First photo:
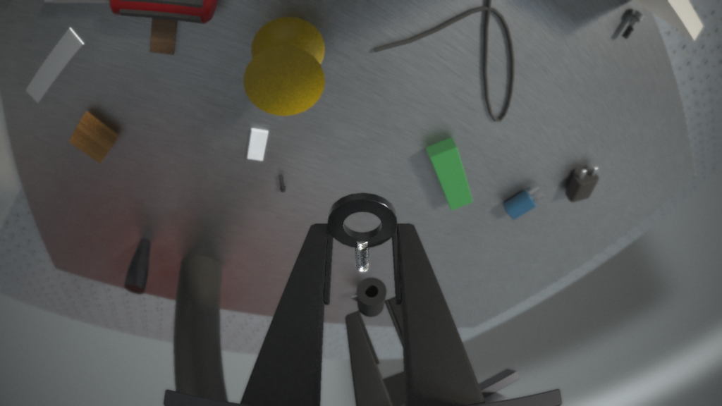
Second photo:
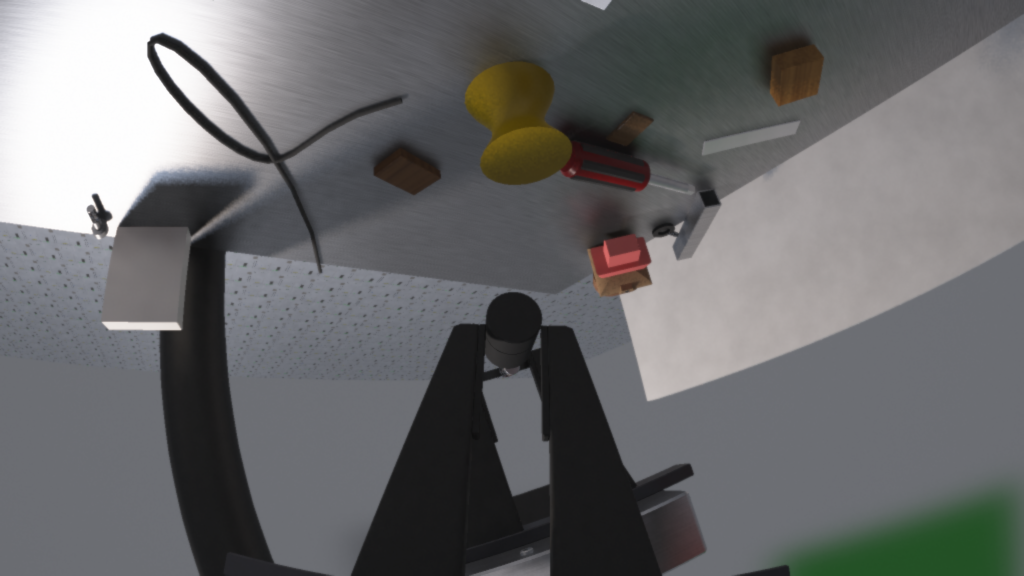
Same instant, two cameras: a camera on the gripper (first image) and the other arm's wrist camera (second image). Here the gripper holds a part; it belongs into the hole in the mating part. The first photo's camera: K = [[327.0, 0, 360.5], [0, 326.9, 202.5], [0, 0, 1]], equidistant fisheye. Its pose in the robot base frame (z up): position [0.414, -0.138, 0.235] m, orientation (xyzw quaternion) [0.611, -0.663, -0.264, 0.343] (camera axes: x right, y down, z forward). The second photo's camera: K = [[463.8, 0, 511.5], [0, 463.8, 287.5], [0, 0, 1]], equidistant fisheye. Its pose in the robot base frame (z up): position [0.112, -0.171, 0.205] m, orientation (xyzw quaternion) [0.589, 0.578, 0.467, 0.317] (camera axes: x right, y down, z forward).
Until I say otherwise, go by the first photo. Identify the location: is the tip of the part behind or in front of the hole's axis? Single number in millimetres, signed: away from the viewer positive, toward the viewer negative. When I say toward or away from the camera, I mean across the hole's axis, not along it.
0
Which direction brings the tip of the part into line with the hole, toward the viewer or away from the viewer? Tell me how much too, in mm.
0 mm
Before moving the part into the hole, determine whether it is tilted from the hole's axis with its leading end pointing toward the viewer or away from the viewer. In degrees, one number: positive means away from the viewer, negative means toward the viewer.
-13
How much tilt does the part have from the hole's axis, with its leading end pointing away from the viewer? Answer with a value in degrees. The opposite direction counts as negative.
-13
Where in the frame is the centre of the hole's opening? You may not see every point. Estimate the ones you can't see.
(371,291)
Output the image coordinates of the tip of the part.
(361,266)
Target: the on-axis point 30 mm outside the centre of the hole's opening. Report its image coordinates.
(372,268)
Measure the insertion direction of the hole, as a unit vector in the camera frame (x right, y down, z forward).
[0.01, 0.57, 0.82]
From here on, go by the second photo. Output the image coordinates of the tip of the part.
(512,367)
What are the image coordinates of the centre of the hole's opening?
(507,345)
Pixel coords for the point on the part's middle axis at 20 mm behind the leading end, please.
(503,370)
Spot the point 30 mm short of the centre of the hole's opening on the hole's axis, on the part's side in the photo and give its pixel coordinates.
(500,371)
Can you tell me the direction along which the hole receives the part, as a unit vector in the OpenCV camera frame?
[0.09, -0.45, -0.89]
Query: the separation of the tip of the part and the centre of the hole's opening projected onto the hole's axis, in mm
30 mm
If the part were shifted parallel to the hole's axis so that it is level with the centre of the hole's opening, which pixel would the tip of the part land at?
(520,340)
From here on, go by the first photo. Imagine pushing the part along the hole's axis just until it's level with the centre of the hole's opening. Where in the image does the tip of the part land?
(362,290)
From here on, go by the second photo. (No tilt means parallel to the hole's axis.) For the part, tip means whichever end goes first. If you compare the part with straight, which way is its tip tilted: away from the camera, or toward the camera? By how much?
Toward the camera, 11 degrees
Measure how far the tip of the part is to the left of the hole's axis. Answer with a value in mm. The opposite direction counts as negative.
-4
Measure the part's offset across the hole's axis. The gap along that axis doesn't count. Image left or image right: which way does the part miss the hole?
Image right
